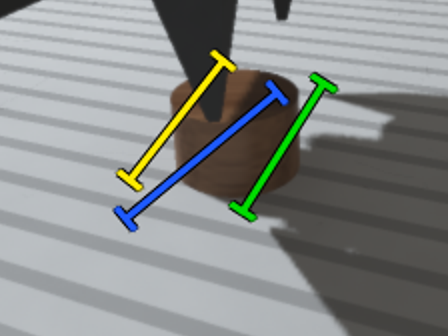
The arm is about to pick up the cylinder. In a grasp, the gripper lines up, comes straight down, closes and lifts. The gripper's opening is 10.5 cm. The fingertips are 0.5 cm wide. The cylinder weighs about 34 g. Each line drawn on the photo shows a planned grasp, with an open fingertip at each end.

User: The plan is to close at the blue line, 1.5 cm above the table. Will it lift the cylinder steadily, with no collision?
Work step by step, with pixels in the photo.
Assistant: Open fingertips: [125, 218] and [277, 92]
Way in: clear.
The fingers overlap it by 1.6 cm from their tips.
Width at the pads: 4.8 cm
Once gripped, the pads press on it head-on.
Weight: about 34 g
Center of mass: [236, 129], 0.2 cm horizontally from the middle of where it's gripped
The pads can hold that.
Answer: Yes.
